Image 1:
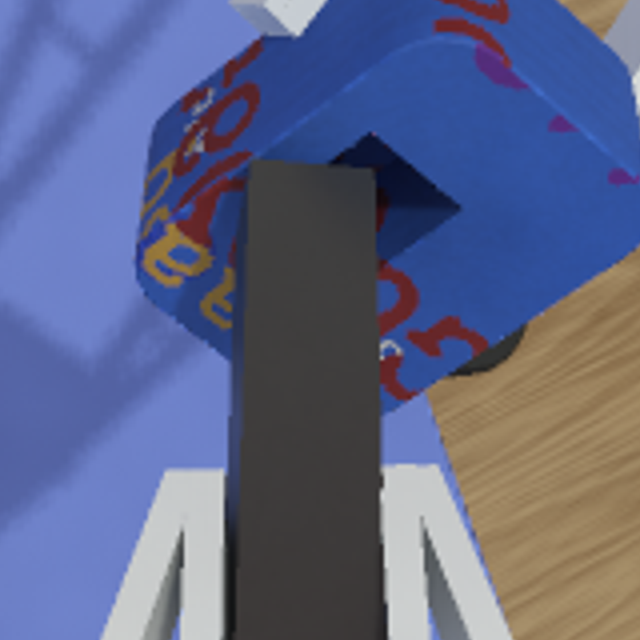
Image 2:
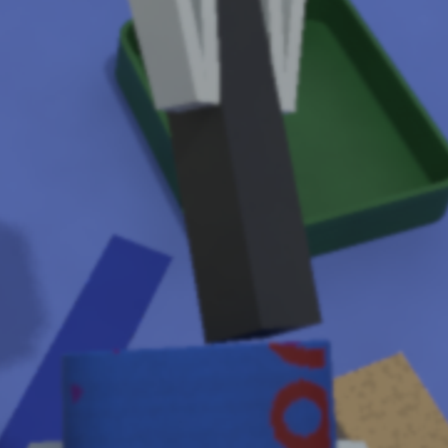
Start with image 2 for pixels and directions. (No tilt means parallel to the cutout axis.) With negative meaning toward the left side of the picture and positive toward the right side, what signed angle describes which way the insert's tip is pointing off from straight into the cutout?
+7°
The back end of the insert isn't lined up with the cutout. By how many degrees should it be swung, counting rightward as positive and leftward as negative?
+7°
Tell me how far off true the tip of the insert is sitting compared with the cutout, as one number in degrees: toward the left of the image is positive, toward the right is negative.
-7°
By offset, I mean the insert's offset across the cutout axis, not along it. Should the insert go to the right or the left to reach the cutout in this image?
The left
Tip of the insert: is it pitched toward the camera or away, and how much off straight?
Toward, 5°
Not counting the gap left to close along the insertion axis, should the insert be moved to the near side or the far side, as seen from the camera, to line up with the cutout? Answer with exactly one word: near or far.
near
